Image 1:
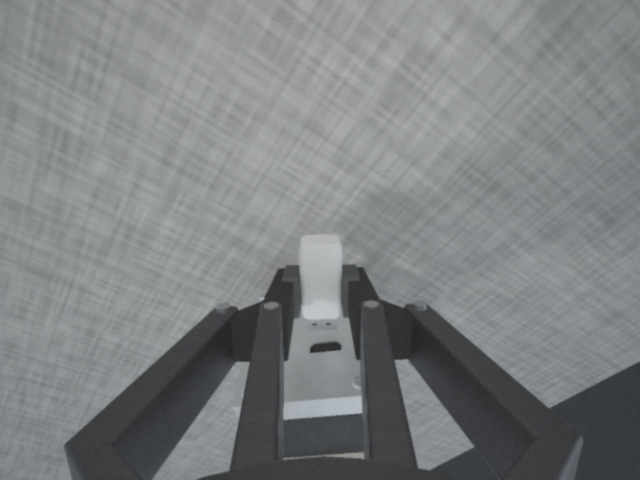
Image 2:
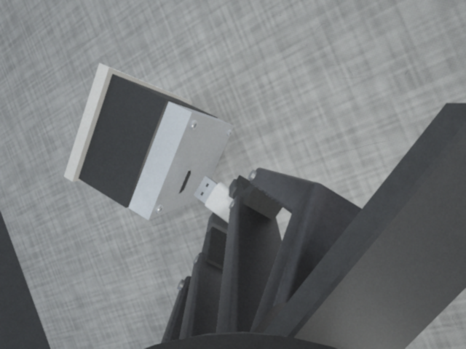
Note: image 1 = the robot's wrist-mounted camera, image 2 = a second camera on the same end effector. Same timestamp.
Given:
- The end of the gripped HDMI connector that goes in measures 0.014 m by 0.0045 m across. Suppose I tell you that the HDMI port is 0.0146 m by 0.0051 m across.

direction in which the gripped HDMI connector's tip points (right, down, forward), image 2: [-0.80, -0.56, 0.20]
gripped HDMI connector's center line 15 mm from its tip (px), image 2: (220, 199)

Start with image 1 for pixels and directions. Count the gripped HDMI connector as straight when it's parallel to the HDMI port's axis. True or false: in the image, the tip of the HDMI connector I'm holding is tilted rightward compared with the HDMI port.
False
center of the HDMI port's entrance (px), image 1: (325, 347)
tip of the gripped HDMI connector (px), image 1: (321, 326)

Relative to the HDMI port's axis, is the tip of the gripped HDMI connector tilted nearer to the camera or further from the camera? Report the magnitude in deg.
1 degree further
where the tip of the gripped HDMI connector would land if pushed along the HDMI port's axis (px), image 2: (190, 179)
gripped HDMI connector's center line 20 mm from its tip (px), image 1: (321, 295)
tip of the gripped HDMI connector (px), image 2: (200, 184)
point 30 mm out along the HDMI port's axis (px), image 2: (229, 206)
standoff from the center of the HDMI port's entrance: 7.1 mm
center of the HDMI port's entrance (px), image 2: (185, 181)

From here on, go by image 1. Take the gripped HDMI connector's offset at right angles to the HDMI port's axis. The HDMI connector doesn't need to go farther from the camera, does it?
No, it doesn't.

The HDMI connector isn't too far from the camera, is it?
Yes, it is.
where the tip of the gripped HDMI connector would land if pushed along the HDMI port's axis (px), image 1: (323, 336)
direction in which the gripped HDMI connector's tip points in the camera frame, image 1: [0.01, 0.81, 0.59]

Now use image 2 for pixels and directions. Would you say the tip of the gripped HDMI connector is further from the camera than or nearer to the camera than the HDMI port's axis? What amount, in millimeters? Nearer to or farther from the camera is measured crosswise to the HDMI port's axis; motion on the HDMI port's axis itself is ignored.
5.6 mm further
